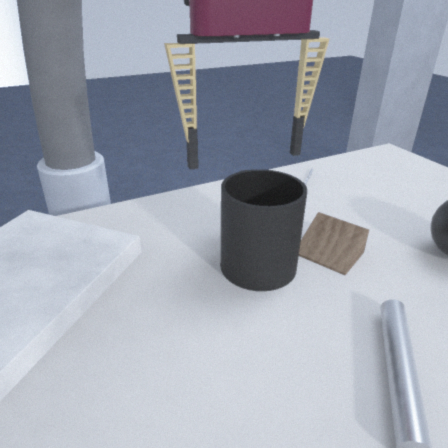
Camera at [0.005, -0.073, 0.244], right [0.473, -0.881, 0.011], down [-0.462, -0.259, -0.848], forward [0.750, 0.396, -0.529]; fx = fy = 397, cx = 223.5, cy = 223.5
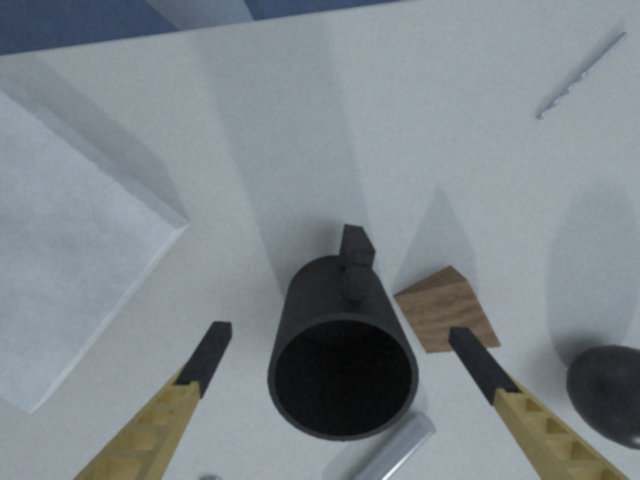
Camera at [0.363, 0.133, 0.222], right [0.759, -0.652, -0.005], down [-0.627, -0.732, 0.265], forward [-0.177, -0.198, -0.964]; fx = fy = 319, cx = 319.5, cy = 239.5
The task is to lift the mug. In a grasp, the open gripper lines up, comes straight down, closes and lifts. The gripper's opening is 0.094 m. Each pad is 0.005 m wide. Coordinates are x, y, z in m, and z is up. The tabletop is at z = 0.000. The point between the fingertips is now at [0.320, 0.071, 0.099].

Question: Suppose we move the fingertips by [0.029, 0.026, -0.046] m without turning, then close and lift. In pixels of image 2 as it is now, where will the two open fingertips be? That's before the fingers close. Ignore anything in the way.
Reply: [260, 221] and [433, 225]

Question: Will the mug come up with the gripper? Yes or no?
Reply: No
